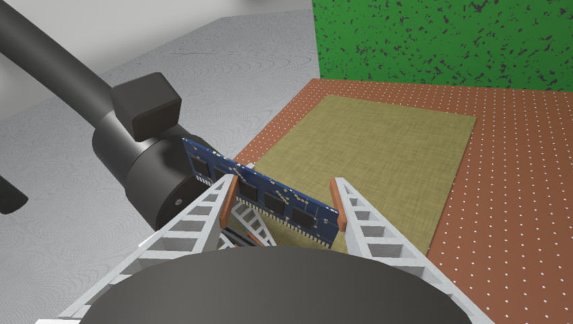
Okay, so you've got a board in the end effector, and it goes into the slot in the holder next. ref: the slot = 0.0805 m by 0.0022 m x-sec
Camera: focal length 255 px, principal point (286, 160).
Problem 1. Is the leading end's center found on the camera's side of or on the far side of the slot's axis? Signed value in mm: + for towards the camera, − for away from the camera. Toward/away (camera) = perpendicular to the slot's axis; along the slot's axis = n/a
-3.8
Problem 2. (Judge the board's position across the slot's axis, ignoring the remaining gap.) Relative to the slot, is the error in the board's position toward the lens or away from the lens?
Away from the lens
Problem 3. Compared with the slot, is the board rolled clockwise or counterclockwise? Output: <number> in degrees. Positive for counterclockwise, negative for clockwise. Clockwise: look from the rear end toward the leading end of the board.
3
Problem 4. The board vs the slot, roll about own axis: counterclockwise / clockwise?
Counterclockwise
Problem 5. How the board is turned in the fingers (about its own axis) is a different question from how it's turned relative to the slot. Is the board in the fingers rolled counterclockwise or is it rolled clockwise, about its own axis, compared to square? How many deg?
27 degrees clockwise
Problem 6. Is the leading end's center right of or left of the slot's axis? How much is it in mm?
6.2 mm left
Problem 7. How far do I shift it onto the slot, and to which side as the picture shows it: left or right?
6.2 mm to the right
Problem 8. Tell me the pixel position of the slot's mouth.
(269, 256)
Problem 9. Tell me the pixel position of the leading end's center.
(257, 209)
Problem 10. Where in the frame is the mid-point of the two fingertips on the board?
(284, 180)
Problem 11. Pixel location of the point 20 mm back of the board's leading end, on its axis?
(256, 186)
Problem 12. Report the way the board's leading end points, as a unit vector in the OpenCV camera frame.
[-0.05, 0.66, 0.75]
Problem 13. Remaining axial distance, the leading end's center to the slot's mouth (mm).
53.7 mm
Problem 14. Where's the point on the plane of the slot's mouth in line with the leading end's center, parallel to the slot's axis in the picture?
(260, 251)
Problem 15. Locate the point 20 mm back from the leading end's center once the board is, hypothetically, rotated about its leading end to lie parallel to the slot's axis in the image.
(256, 186)
